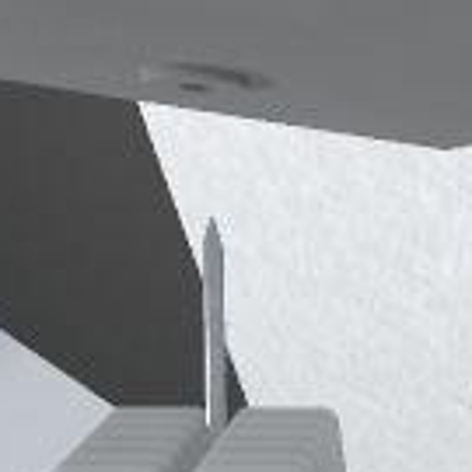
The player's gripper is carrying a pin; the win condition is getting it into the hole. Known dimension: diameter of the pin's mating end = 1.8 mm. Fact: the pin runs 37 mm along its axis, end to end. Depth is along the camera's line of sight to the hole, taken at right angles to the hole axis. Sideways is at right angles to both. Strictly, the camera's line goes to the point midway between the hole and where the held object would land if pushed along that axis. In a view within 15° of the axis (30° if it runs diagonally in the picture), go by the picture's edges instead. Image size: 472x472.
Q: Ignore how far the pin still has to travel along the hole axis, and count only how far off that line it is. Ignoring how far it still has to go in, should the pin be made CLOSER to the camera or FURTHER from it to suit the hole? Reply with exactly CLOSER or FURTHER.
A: FURTHER
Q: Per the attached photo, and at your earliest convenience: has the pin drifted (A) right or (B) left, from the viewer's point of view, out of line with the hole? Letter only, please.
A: A
